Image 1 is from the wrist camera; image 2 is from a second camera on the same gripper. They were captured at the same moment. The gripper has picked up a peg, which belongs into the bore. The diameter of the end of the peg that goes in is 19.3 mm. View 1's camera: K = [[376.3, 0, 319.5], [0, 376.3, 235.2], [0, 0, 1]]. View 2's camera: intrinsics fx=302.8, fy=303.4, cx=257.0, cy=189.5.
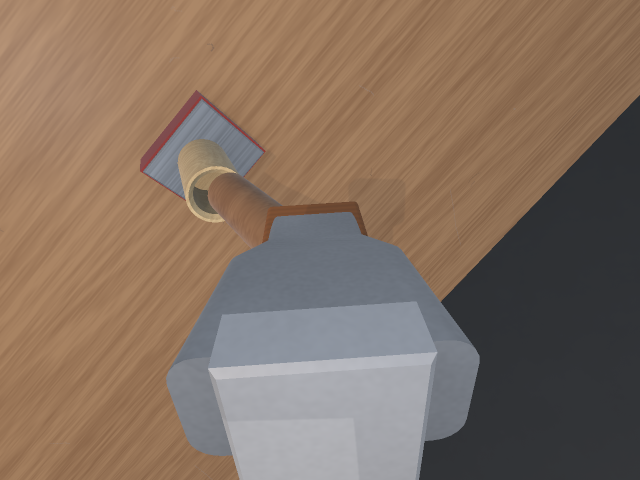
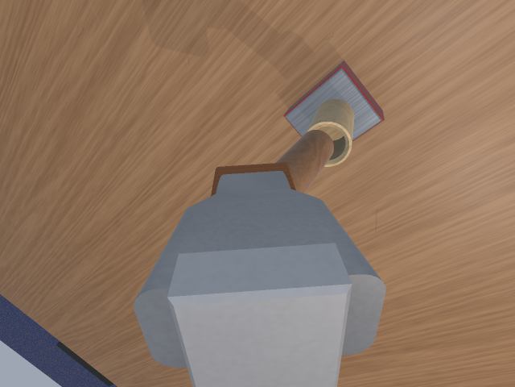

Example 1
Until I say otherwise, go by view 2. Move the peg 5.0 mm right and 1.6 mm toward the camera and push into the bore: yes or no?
No. Tilt the peg's tail end 10 deg right and 3 deg toward the camera, pivoting on its tip. Then make that move, and slide it straight in.
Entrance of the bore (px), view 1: (216, 195)
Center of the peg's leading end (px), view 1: (229, 193)
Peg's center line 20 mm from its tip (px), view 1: (246, 208)
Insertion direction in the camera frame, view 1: [-0.37, -0.44, 0.81]
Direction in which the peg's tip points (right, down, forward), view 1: [-0.53, -0.39, 0.75]
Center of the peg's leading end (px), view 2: (316, 146)
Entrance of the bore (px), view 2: (326, 145)
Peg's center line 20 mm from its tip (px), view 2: (304, 160)
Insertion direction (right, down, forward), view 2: [0.29, -0.49, 0.82]
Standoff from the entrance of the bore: 1.9 mm
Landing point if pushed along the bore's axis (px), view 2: (317, 145)
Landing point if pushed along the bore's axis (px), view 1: (228, 192)
